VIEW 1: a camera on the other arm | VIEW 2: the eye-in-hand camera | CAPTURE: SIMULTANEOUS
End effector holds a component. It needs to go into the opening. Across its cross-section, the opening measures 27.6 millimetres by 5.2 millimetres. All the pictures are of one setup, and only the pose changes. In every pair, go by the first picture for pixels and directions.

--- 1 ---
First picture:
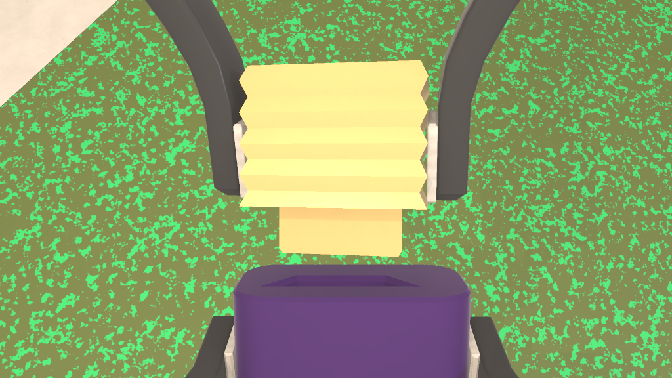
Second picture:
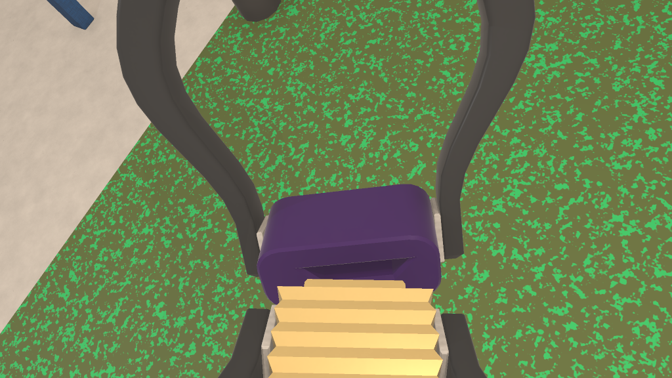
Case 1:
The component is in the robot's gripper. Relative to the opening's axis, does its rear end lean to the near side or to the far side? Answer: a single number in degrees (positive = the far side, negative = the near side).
6
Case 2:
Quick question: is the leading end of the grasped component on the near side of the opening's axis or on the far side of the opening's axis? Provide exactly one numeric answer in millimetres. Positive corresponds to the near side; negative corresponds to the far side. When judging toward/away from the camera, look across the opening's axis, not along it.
2.3
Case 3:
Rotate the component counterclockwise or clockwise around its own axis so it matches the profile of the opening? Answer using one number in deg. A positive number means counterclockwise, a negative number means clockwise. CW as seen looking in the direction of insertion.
9

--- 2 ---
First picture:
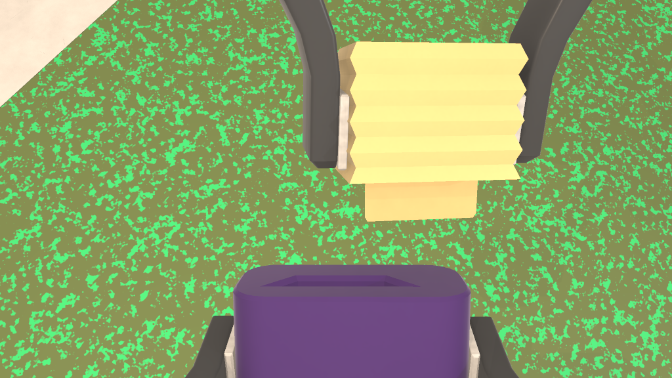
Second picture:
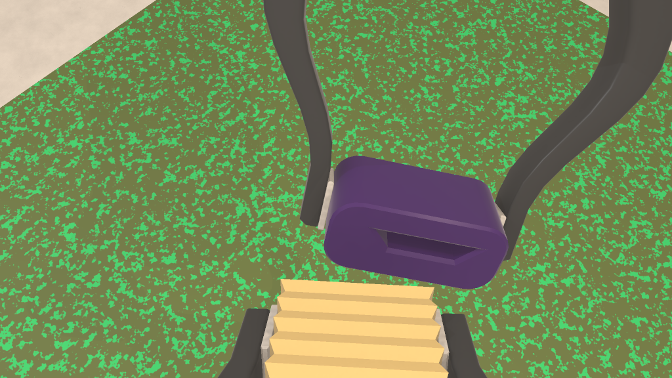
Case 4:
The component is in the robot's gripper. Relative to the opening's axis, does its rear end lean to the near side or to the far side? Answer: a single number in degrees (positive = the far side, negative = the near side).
-2
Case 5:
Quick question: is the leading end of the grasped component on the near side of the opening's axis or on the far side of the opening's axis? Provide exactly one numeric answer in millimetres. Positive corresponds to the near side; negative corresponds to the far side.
-8.5
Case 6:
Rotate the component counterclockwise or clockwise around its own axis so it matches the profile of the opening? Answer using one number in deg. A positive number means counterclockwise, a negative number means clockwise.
-10

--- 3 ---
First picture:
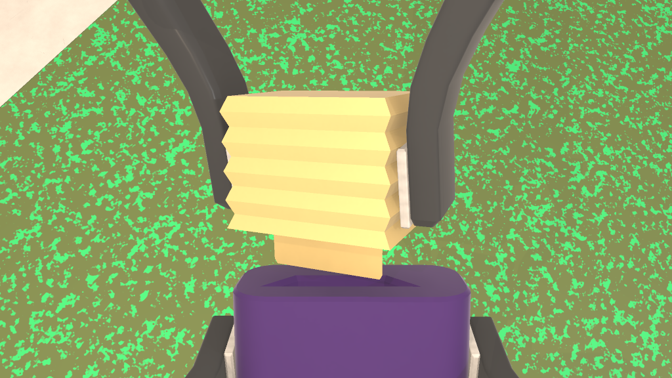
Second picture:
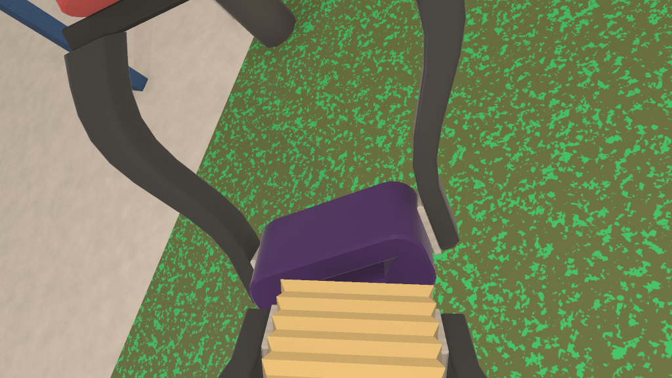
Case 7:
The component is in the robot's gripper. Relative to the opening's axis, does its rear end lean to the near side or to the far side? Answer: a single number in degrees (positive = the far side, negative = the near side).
-4
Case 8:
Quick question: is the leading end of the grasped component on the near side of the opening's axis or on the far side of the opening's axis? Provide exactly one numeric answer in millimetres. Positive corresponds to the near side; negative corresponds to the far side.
-1.5
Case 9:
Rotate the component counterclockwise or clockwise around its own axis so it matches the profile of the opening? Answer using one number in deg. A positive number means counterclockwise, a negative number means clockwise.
24

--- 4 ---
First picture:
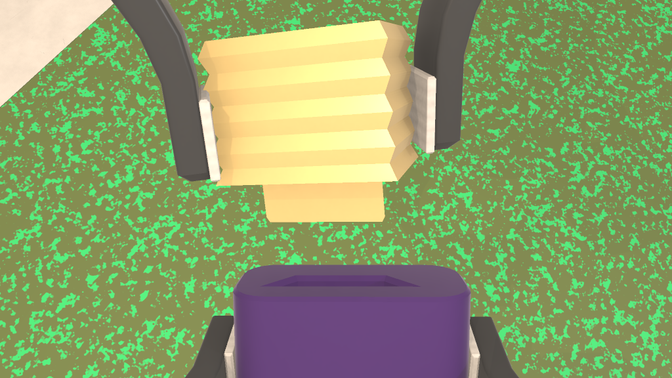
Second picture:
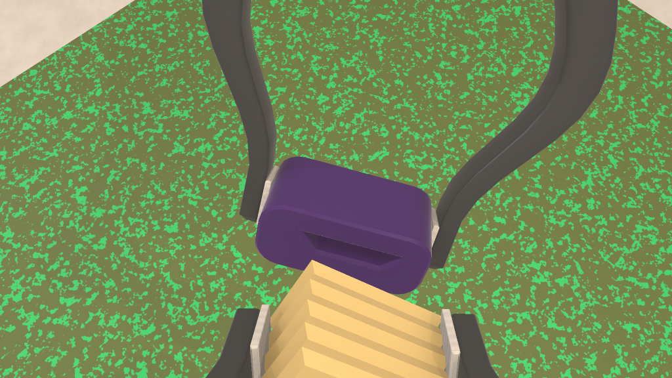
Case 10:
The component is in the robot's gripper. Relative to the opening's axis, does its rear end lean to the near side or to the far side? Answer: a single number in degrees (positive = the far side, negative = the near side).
-4
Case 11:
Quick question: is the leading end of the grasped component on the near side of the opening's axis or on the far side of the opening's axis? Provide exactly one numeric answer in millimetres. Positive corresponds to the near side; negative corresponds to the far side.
1.7
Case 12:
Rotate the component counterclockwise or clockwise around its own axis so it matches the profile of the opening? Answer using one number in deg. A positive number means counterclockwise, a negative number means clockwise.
16

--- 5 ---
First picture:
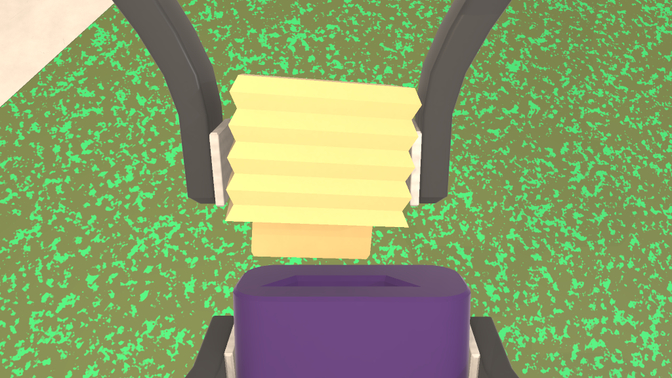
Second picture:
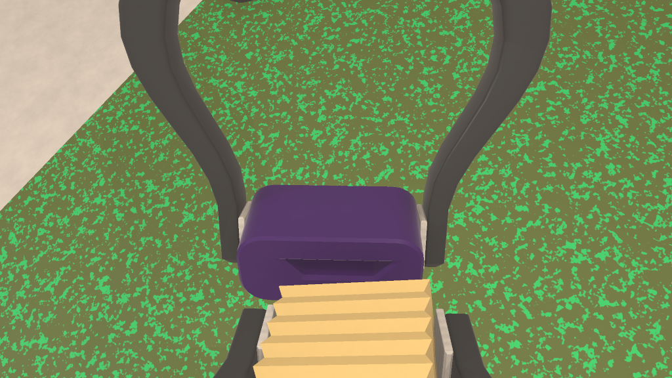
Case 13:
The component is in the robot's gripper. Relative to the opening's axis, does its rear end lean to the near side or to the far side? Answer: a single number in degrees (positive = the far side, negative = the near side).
-3
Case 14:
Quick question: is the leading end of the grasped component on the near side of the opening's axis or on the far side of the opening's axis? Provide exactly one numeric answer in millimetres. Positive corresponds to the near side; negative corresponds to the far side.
-2.4
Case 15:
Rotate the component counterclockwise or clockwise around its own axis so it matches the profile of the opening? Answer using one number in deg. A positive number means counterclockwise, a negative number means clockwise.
-9
